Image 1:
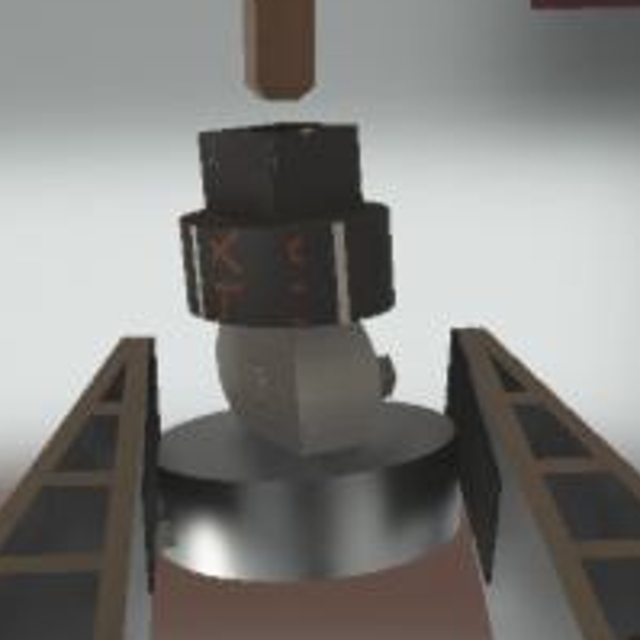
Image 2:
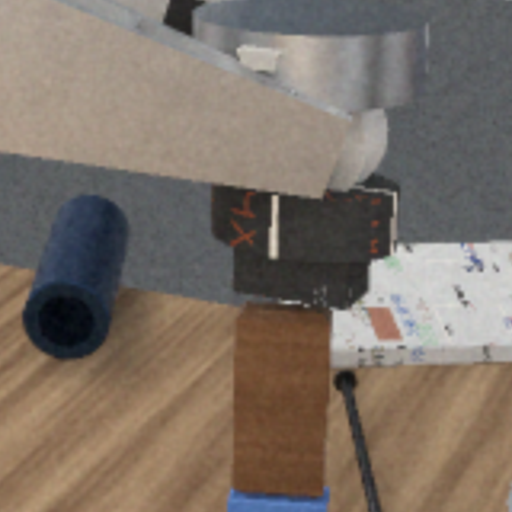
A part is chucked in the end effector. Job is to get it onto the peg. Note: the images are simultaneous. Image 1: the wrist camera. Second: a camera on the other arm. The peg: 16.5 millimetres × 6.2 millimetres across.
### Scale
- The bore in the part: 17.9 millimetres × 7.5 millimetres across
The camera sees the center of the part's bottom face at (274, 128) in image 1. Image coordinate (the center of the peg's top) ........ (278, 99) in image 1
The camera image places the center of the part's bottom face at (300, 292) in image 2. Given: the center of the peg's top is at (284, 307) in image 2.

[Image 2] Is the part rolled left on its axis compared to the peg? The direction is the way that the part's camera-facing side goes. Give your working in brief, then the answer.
Across its leading end, its midline runs from (244, 282) to (358, 302)
Matched to the peg, that would run from (239, 288) to (362, 295)
So it's rolled about 18° left
Final answer: Yes
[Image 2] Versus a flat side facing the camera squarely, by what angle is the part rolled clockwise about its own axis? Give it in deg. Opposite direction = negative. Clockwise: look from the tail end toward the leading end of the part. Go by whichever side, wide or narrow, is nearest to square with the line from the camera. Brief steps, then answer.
Across its leading end, its midline runs from (244, 282) to (358, 302)
Square to the camera, that would run from (238, 289) to (362, 294)
So it's rolled about 22° clockwise
Final answer: 22
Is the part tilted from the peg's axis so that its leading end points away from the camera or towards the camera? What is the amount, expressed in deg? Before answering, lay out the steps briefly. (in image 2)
If it were straight, the part would be seen about 67° from end-on
It's seen about 71° from end-on
Its tail end leans 71 - 67 = 4° away from the camera, so its leading end points towards the camera
Final answer: 4° towards
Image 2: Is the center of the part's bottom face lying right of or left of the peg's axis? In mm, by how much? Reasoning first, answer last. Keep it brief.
Leading end at (300, 292), peg at (284, 307)
Gap along the axis ≈ 3.1 mm
Pushed straight on, it lands at (300, 308)
Its miss has a component of 15.9 px right
Scale that way ≈ 5.76 px/mm
Offset = 15.9 / 5.76 = 2.8 mm
Final answer: 2.8 mm right
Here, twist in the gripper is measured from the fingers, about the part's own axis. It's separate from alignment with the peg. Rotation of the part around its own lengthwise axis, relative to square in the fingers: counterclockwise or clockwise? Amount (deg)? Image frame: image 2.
21° clockwise
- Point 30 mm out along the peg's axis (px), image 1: (282, 367)
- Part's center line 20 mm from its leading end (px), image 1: (288, 303)
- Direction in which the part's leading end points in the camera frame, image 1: [-0.10, -0.95, -0.30]
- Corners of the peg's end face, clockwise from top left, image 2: (246, 301), (323, 305), (322, 313), (244, 308)
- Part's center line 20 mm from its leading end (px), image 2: (304, 179)
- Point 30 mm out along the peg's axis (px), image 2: (289, 141)
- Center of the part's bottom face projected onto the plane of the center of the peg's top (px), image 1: (273, 99)
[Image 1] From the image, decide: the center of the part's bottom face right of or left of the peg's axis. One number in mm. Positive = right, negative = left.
-0.5
